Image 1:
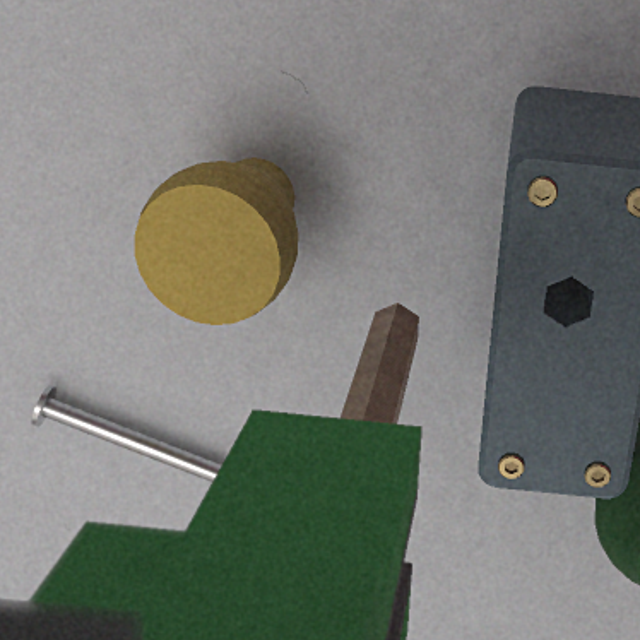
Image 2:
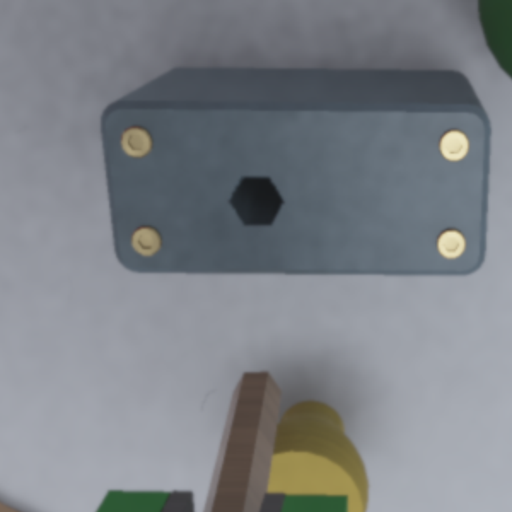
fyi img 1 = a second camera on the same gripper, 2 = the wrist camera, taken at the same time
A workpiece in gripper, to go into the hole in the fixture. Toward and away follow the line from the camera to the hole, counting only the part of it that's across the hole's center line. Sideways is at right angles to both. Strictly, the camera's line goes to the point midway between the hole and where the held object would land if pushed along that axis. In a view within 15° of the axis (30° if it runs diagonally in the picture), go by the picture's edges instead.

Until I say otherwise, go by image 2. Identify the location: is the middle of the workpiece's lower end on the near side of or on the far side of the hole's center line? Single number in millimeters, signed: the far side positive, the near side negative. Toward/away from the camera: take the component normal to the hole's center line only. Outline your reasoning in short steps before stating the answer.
Image 2: tip at (257, 391), hole at (256, 201)
Image 1: tip at (396, 325), hole at (568, 302)
Let g be the gap along the axis, d the offset away from image 2's camera, and s the offset to the right in image 2
s ≈ 10.3 mm
In image 2 it looks 23.8 mm out along the axis: 0.24 g + 0.96 d - 0.12 s = 23.8
In image 1 it looks 2.1 mm out along the axis: 0.36 g - 0.51 d + 0.78 s = 2.1
Solving: g = 15.1 mm, d = 22.3 mm
Answer: +22.3
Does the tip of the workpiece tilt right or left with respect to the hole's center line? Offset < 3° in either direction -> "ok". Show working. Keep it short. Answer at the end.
Tip at (257, 391)
30 mm back along its center line: (239, 481)
If it were straight, that would be at (229, 481)
The difference has a component of 9.3 px right
At about 8.19 px/mm, that's 9.3 / 8.19 = 1.1 mm
Its rear end leans asin(1.1 / 30) = 2° that way, so its tip points left
Answer: ok
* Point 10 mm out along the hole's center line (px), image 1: (569, 327)
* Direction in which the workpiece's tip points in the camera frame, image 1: [0.03, -0.52, 0.85]
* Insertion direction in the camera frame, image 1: [0.03, -0.49, 0.87]
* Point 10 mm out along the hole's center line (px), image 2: (248, 216)
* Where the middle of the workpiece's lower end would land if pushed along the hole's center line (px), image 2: (267, 357)
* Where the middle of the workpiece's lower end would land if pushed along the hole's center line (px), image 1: (408, 288)
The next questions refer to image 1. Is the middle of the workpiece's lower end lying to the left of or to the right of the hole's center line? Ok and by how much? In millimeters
24.6 mm left
